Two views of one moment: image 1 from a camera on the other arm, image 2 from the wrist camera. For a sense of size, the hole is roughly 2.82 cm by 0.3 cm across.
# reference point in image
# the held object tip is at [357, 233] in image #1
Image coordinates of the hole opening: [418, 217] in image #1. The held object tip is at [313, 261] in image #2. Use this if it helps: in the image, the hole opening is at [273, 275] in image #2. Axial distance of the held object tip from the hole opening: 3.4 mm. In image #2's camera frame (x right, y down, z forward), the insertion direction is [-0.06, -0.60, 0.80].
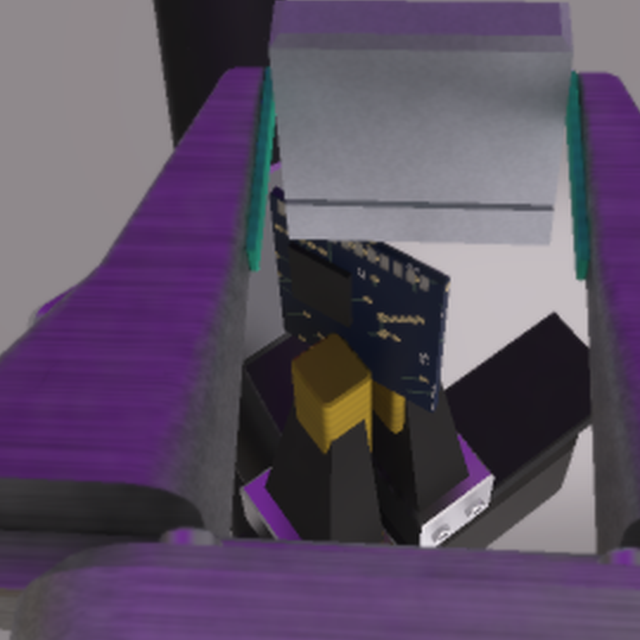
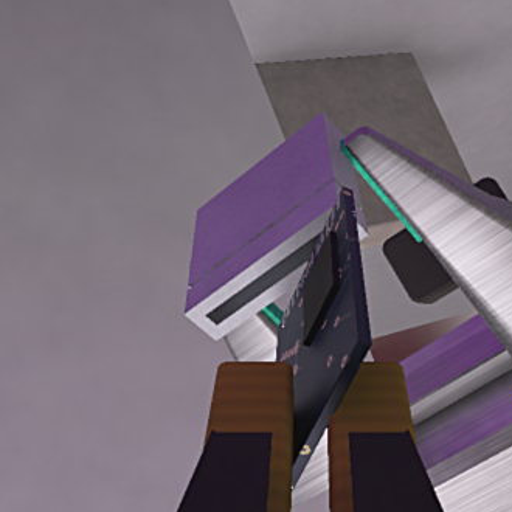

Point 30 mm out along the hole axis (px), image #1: [417, 345]
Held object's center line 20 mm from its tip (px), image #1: [358, 304]
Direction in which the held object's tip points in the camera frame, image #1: [-0.04, -0.60, -0.80]
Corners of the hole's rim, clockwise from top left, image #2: [204, 315], [335, 221], [347, 233], [216, 325]
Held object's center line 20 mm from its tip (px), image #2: [314, 331]
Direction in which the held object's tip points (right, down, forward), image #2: [0.00, -0.51, 0.86]
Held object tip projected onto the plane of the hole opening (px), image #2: [312, 249]
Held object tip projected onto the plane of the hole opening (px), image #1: [356, 217]

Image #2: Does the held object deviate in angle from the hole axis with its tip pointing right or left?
Right

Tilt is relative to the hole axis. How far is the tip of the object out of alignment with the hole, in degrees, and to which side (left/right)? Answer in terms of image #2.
2.9 degrees, right

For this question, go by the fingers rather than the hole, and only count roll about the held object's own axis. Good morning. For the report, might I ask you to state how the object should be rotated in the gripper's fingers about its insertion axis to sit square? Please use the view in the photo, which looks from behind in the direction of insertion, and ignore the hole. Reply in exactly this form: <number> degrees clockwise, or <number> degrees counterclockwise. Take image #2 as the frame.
22.3 degrees counterclockwise

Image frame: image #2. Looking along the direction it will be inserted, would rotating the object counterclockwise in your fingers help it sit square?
Yes

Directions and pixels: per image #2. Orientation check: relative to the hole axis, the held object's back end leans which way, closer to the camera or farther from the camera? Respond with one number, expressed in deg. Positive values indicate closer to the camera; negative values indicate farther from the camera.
6.5

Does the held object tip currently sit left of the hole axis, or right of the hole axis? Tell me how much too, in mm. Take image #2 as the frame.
7 mm right

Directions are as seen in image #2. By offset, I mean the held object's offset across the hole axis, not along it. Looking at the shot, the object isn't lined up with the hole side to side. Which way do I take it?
Left

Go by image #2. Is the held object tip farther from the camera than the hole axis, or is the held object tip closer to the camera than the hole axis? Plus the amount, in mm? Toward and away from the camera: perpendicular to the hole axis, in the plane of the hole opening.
5 mm closer

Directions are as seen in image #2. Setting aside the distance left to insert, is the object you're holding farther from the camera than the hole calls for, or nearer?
Nearer

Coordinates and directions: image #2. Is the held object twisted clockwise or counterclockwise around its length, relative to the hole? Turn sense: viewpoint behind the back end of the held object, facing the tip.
Counterclockwise

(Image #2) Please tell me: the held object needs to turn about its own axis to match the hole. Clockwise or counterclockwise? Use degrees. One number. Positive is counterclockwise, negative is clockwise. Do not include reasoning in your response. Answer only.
-28.3

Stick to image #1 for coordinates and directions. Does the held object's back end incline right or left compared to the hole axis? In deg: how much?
1.2° left

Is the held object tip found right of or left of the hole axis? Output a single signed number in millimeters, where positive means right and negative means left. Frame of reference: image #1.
-8

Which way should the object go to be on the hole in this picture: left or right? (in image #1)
right
